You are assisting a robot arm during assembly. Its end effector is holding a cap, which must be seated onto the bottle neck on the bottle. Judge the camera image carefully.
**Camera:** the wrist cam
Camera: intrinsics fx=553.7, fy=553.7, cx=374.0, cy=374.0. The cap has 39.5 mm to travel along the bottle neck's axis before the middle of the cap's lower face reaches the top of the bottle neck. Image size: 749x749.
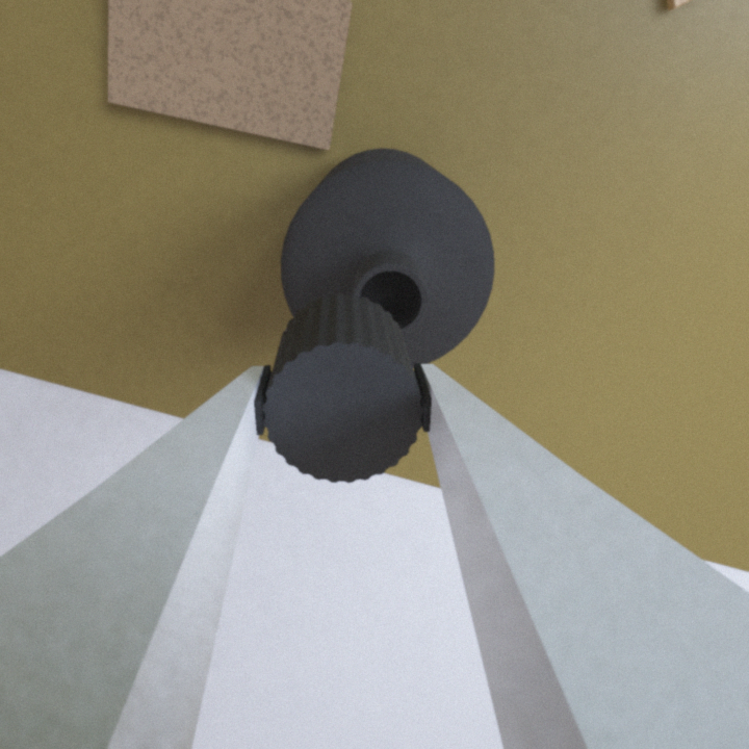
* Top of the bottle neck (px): [390, 301]
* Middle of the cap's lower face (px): [342, 354]
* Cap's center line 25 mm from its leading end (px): [343, 410]
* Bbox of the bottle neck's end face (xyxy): [354, 265, 427, 335]
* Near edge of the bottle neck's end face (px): [391, 265]
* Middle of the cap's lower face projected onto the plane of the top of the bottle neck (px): [349, 300]
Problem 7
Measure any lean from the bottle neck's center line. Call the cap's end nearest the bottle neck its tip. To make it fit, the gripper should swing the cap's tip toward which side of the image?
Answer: Right
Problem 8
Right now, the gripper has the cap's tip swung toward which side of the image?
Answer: Left
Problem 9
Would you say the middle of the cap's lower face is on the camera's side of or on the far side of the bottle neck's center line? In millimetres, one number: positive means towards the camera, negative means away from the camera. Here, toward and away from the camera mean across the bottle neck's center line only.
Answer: 0.3
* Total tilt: 3.0°
